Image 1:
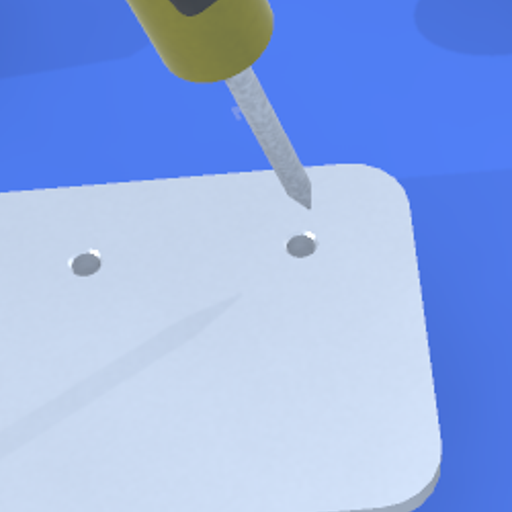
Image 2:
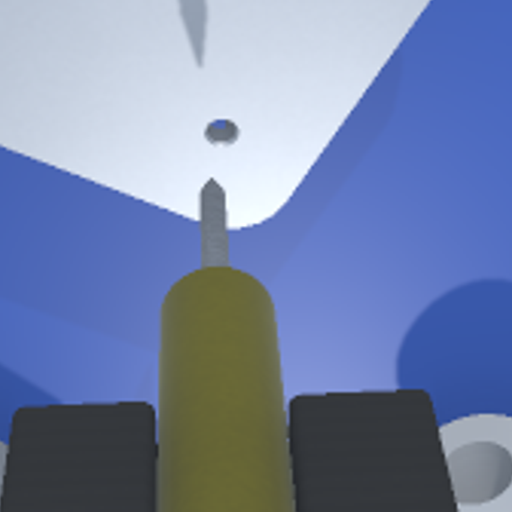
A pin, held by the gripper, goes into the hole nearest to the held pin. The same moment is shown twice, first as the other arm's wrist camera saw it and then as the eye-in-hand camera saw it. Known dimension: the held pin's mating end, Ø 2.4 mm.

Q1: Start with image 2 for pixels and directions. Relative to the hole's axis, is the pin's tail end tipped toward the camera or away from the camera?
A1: toward

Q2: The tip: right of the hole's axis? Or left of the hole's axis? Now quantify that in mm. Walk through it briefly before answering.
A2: Tip at x=211, y=179, hole at x=221, y=132
Gap along the axis ≈ 6.1 mm
Pushed straight in, it lands at x=209, y=138
Its miss has a component of 12.3 px left
Scale that way ≈ 10.24 px/mm
Offset = 12.3 / 10.24 = 1.2 mm
Answer: left, 1.2 mm
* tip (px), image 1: x=309, y=207
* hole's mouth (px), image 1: x=300, y=244
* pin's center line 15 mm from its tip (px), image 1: x=261, y=118
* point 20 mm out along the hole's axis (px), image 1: x=285, y=98
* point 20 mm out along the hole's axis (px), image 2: x=229, y=272
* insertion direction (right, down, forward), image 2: [-0.03, -0.63, 0.78]
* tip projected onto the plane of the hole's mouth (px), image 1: x=313, y=248

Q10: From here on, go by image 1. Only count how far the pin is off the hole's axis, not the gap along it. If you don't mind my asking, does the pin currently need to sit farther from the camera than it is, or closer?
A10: farther
